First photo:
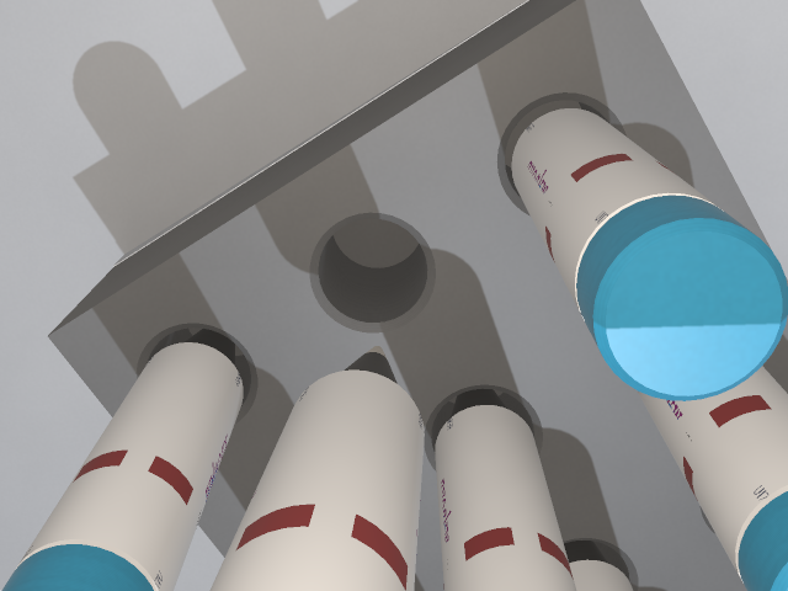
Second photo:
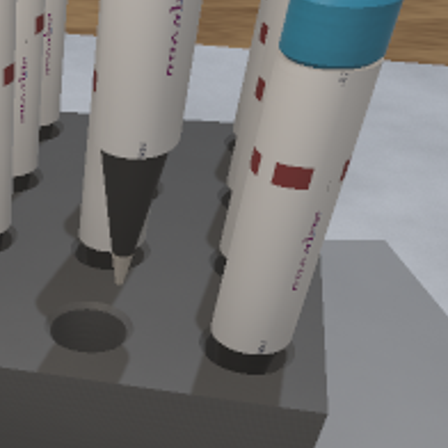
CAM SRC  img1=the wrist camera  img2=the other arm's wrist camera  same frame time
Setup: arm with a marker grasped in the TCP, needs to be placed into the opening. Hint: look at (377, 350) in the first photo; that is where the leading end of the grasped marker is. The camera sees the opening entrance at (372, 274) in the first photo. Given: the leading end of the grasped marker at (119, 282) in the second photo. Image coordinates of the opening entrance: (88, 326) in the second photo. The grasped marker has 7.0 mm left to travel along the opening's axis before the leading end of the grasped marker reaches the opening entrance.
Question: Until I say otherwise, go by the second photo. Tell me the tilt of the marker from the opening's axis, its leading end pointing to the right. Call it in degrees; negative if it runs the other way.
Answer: 1
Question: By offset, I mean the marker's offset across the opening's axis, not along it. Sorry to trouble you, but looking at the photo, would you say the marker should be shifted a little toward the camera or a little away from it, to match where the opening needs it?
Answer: toward
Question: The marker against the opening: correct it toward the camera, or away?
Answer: toward the camera
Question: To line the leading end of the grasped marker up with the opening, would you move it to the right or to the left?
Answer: Left
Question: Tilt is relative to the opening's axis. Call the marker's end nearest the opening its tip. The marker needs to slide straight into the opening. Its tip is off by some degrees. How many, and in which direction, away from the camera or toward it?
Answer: 6 degrees, away from the camera.
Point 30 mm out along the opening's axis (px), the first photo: (366, 334)
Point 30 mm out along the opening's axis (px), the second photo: (100, 217)
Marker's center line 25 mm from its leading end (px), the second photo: (129, 196)
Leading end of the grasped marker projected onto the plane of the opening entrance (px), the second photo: (116, 305)
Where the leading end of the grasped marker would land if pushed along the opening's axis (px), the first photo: (378, 336)
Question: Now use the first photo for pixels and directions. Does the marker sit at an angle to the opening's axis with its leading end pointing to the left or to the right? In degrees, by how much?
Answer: 3 deg right
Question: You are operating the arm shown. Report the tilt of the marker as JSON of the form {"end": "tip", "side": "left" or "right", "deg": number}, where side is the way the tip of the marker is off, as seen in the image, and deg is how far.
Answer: {"end": "tip", "side": "right", "deg": 3}
